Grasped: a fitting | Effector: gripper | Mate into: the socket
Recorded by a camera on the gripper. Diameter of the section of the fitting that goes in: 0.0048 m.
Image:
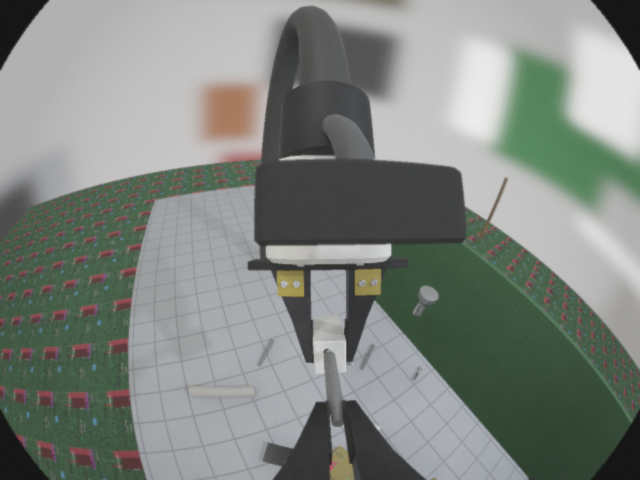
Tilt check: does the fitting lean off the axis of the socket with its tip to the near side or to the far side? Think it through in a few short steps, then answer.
If it were straight, the fitting would be seen about 28° from end-on
It's seen about 31° from end-on
Its tail end leans 31 - 28 = 3° to the far side, so its tip points to the near side
Answer: Near side
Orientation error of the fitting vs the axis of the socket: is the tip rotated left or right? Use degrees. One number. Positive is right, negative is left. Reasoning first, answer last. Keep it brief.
Tip at x=328, y=352
50 mm back along its center line: x=335, y=402
If it were straight, that would be at x=333, y=399
The difference has a component of 1.6 px right
At about 2.16 px/mm, that's 1.6 / 2.16 = 0.7 mm
Its tail end leans asin(0.7 / 50) = 1° that way, so its tip points left
Answer: -1
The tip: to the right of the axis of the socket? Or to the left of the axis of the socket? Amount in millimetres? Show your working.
Tip at x=328, y=352, socket at x=327, y=351
Gap along the axis ≈ 1.1 mm
Pushed straight in, it lands at x=328, y=351
Its miss has a component of 1.6 px right
Scale that way ≈ 1.51 px/mm
Offset = 1.6 / 1.51 = 1.1 mm
Answer: 1.1 mm right
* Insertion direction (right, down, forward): [-0.01, 0.01, 1.00]
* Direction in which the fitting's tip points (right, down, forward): [-0.02, -0.03, 1.00]
